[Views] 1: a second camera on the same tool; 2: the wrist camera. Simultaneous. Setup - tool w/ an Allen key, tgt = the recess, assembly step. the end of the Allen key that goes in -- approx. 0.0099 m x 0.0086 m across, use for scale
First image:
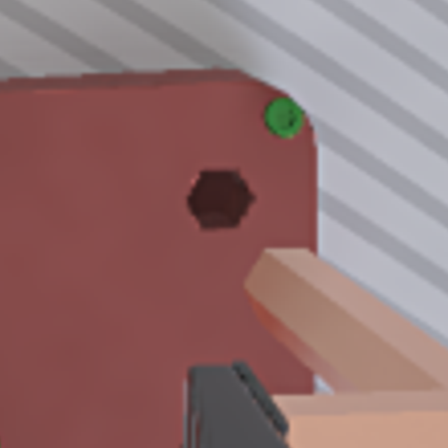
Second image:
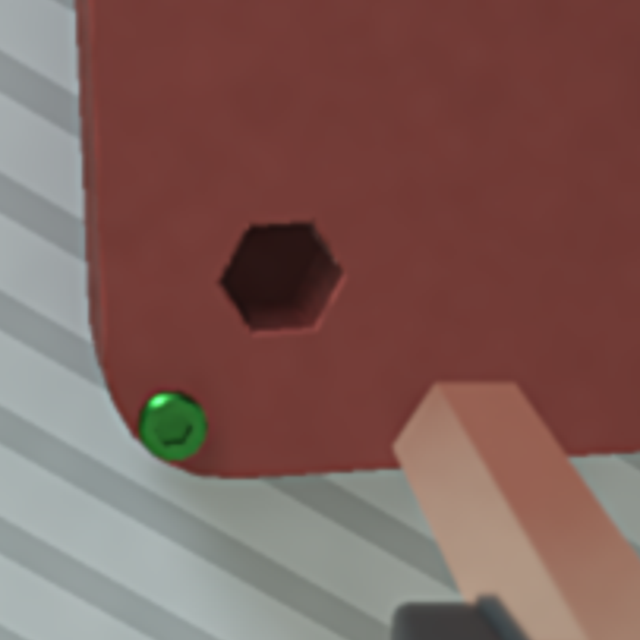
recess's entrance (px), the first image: [220, 199]
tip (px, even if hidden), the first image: [281, 284]
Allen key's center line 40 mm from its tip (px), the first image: [421, 398]
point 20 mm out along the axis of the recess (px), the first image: [251, 228]
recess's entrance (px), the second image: [282, 278]
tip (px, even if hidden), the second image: [469, 445]
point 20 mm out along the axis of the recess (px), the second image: [321, 329]
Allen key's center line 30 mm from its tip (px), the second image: [555, 593]
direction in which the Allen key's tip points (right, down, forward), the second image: [0.08, -0.32, 0.94]
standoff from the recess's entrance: 0.052 m
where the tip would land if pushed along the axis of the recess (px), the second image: [331, 283]
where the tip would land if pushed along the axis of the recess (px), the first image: [192, 195]
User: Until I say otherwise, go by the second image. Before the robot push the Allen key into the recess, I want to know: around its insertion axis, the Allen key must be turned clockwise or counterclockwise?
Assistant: Counterclockwise
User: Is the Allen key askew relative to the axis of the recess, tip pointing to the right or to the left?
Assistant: right
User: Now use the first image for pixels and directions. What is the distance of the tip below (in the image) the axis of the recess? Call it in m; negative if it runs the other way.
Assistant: 0.000
